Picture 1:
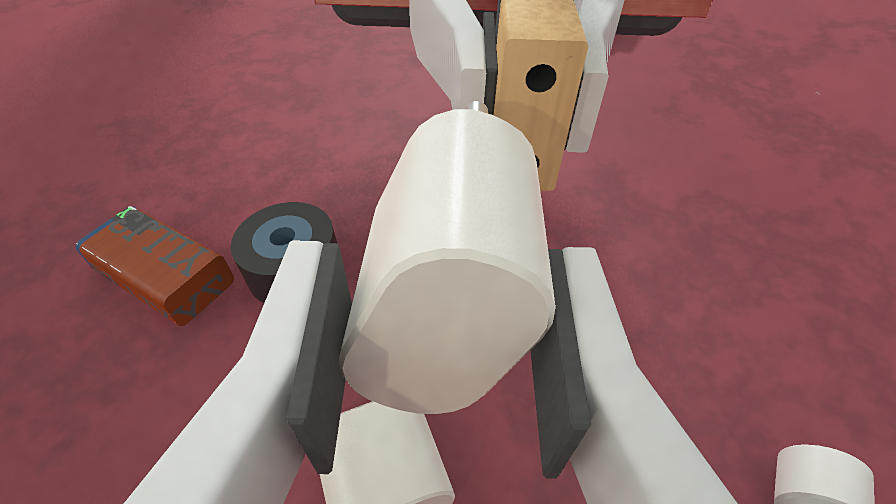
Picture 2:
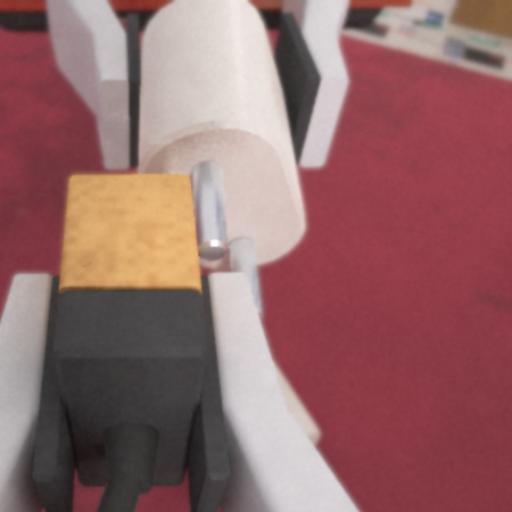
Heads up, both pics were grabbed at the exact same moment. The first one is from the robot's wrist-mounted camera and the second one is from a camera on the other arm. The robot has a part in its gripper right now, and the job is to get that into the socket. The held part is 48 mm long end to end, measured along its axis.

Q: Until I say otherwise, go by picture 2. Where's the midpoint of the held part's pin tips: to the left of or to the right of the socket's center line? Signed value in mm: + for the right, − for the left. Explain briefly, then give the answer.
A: Tip at [232, 290], socket at [130, 269]
Gap along the axis ≈ 1.0 mm
Pushed straight in, it lands at [233, 295]
Its miss has a component of 101.1 px to the right
Scale that way ≈ 7.19 px/mm
Offset = 101.1 / 7.19 = 14.1 mm
Answer: 14.1
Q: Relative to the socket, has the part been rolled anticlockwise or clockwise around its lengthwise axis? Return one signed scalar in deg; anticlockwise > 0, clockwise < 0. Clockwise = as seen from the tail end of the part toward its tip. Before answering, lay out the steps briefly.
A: Across its tip, its midline runs from [219, 293] to [247, 287]
Matched to the socket, that would run from [218, 289] to [247, 290]
So it's rolled about 24° clockwise
Answer: -24
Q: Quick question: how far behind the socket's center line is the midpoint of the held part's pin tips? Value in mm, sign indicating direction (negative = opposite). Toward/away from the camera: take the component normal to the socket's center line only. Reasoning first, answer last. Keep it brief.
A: Picture 2: tip at [232, 290], socket at [130, 269]
Picture 1: tip at [454, 150], socket at [533, 124]
Let g be the gap along the axis, d the offset away from picture 2's camera, and s the offset to the right in picture 2
s ≈ 14.1 mm
In picture 2 it looks -3.1 mm out along the axis: 0.76 g - 0.65 d + 0.08 s = -3.1
In picture 1 it looks 2.1 mm out along the axis: 0.58 g + 0.76 d - 0.3 s = 2.1
Solving: g = 0.9 mm, d = 7.6 mm
Answer: 7.6
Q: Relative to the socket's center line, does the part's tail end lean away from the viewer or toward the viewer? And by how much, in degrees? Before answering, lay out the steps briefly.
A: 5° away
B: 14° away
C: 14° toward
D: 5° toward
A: Tip at [232, 290]
30 mm back along its center line: [220, 144]
If it were straight, that would be at [213, 157]
The difference has a component of 12.1 px toward the viewer
At about 4.61 px/mm, that's 12.1 / 4.61 = 2.6 mm
Its tail end leans asin(2.6 / 30) = 5° that way, so its tip points away from the viewer
Answer: D
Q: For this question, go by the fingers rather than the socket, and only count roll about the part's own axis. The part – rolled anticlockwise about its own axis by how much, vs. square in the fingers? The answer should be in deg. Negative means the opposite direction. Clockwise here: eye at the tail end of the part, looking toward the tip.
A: -24
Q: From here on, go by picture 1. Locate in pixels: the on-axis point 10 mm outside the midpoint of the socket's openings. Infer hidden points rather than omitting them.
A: [537, 157]
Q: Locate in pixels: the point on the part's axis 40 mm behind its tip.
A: [442, 301]
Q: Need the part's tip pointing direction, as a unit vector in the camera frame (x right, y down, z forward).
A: [0.05, -0.69, 0.72]
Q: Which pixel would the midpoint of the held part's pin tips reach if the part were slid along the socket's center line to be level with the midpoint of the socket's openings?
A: [454, 147]
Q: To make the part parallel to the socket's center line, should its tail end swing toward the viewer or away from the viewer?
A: Away
